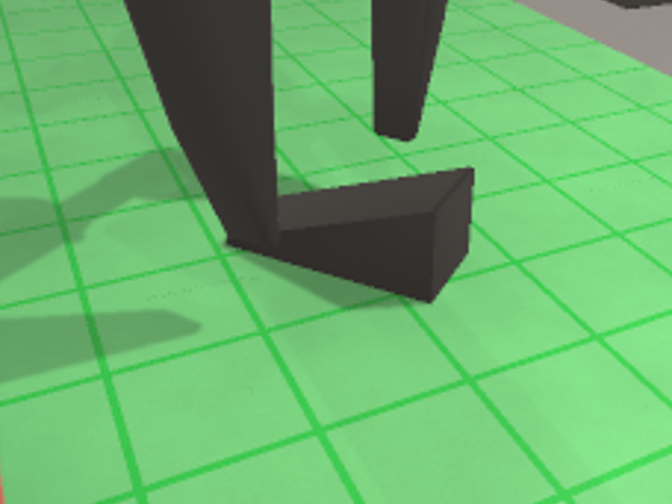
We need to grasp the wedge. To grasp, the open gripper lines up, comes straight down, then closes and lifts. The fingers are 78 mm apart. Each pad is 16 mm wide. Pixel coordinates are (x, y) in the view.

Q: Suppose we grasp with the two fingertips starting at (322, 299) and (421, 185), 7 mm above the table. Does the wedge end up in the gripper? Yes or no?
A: Yes
